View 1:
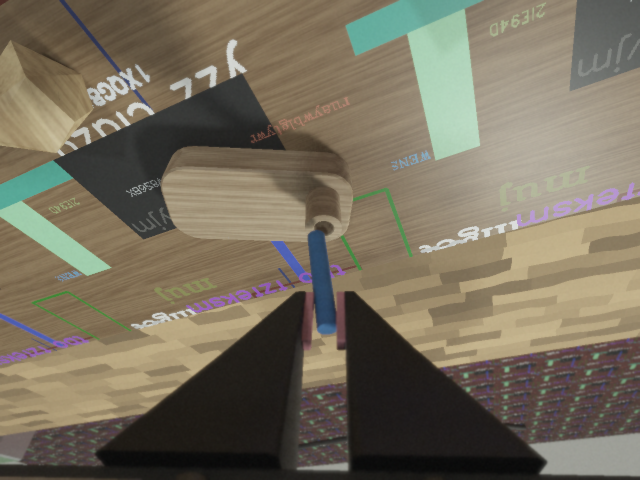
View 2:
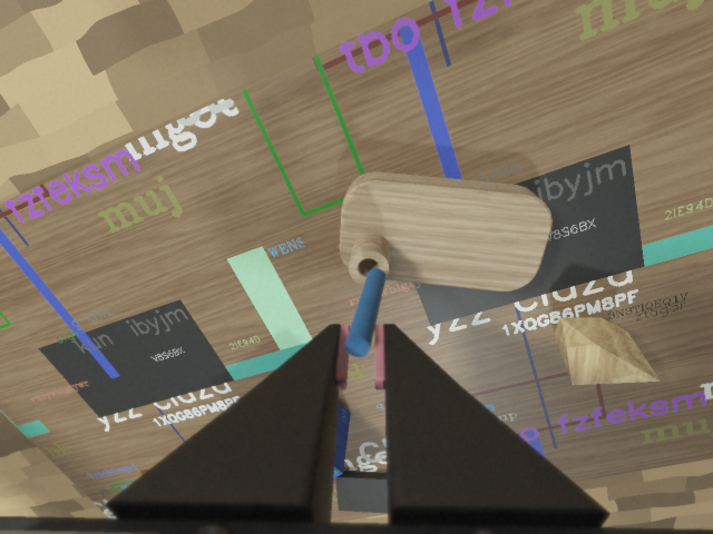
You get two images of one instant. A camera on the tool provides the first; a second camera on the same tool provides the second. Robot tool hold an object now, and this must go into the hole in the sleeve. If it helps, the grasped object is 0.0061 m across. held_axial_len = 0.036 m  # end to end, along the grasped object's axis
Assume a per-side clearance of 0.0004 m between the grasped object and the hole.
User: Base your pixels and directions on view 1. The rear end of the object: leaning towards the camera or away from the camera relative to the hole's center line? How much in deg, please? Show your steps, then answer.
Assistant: Leading end at (316, 236)
30 mm back along its center line: (325, 309)
If it were straight, that would be at (316, 310)
The difference has a component of 0.4 px towards the camera
At about 1.87 px/mm, that's 0.4 / 1.87 = 0.2 mm
Its rear end leans asin(0.2 / 30) = 0° that way
Answer: 0°
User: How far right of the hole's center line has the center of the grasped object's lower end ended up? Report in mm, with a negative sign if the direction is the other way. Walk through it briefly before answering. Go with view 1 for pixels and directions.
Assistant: Leading end at (316, 236), hole at (323, 228)
Gap along the axis ≈ 4.3 mm
Pushed straight in, it lands at (315, 227)
Its miss has a component of 7.6 px left
Scale that way ≈ 2.8 px/mm
Offset = 7.6 / 2.8 = 2.7 mm
Answer: -2.7
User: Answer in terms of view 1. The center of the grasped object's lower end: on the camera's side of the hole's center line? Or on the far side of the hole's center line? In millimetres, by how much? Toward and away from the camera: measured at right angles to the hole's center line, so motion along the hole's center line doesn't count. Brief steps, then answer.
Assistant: View 1: leading end at (316, 236), hole at (323, 228)
View 2: leading end at (376, 276), hole at (368, 268)
Let g be the gap along the axis, d the offset away from view 1's camera, and s the offset to the right in view 1
s ≈ -2.7 mm
In view 1 it looks 2.6 mm out along the axis: 0.71 g + 0.71 d + 0.01 s = 2.6
In view 2 it looks 2.3 mm out along the axis: 0.45 g - 0.89 d + 0.09 s = 2.3
Solving: g = 4.4 mm, d = -0.7 mm
Answer: 0.7 mm to the camera's side
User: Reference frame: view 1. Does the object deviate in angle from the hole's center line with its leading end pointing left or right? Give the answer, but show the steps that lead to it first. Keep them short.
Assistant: Leading end at (316, 236)
30 mm back along its center line: (325, 309)
If it were straight, that would be at (316, 310)
The difference has a component of 9.0 px right
At about 3.44 px/mm, that's 9.0 / 3.44 = 2.6 mm
Its rear end leans asin(2.6 / 30) = 5° that way, so its leading end points left
Answer: left
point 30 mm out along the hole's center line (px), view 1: (325, 299)
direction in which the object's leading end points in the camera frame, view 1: [-0.10, -0.71, 0.69]
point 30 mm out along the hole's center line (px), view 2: (362, 320)
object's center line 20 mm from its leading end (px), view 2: (367, 310)
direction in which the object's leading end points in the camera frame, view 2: [0.16, -0.44, 0.88]
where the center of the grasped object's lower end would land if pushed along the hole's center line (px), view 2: (377, 270)
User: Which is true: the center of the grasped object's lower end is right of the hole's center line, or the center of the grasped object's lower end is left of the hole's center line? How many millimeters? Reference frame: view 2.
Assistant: 2.8 mm right
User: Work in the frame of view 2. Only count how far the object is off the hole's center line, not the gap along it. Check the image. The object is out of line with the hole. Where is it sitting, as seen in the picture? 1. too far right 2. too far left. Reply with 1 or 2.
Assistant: 1
